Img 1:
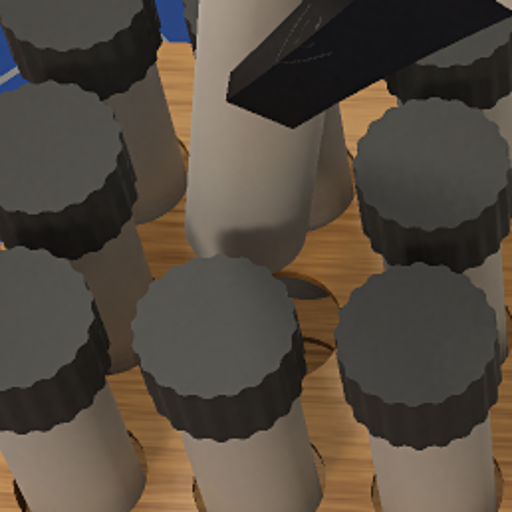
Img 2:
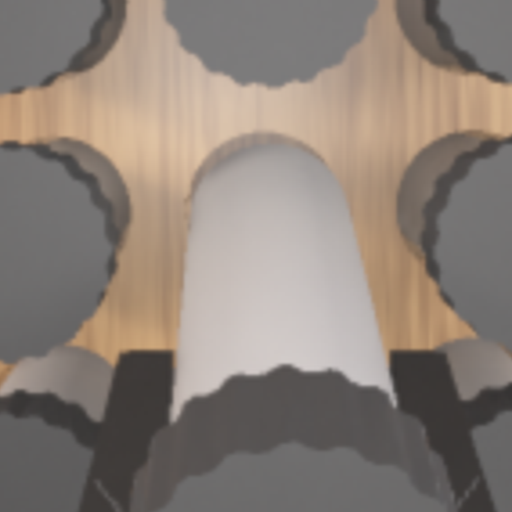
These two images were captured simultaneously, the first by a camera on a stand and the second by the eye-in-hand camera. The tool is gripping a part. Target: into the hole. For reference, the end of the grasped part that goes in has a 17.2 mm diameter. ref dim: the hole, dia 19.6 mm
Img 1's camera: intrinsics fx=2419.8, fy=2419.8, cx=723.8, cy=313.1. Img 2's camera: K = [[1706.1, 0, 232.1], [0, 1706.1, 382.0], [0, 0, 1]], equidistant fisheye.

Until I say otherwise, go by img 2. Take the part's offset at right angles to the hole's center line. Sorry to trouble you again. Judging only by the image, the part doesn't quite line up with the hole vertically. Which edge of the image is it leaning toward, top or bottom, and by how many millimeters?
Top, 1 mm
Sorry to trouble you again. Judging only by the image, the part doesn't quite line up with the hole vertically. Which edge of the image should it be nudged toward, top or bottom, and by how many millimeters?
Bottom, 1 mm
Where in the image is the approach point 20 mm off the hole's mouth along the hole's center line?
[267, 223]
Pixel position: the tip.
[269, 218]
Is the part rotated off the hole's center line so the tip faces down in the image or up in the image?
up
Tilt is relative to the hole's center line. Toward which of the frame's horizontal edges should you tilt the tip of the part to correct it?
Toward the bottom edge
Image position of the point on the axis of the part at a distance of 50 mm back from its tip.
[281, 381]
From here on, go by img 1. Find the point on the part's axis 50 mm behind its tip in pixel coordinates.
[267, 33]
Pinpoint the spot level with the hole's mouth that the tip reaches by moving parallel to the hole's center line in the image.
[269, 325]
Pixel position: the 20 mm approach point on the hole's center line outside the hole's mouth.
[263, 261]
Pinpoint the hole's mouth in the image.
[278, 326]
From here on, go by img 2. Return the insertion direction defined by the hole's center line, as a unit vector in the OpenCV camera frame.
[0.00, -0.18, 0.98]
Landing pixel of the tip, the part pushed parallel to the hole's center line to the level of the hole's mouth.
[264, 198]
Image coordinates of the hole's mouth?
[263, 209]
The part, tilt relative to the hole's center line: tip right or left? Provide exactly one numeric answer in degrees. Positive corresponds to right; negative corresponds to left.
0
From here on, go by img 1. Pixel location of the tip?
[245, 228]
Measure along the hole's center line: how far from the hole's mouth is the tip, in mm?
29 mm
